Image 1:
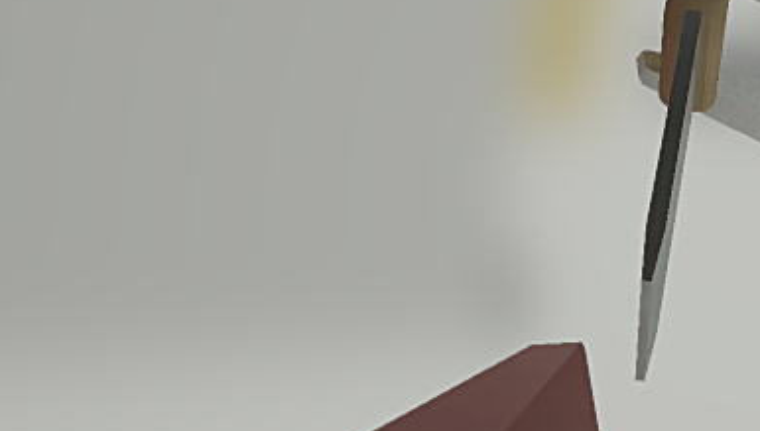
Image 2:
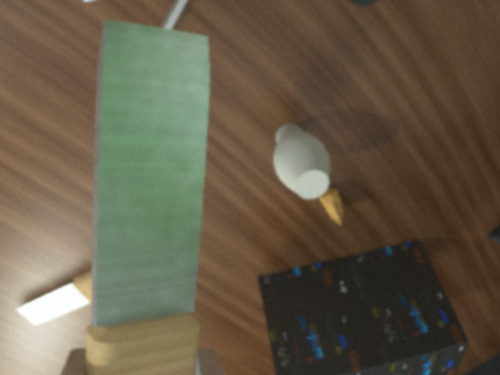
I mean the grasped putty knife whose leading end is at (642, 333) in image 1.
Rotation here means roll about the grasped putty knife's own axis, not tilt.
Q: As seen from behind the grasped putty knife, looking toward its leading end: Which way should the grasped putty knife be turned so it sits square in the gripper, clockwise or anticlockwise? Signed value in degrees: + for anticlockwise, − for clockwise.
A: 27
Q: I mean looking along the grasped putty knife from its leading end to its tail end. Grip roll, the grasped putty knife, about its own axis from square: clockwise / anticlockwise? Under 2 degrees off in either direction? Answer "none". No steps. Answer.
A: anticlockwise
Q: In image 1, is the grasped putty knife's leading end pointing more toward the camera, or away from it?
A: toward
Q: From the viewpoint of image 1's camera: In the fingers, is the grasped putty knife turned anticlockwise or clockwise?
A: anticlockwise
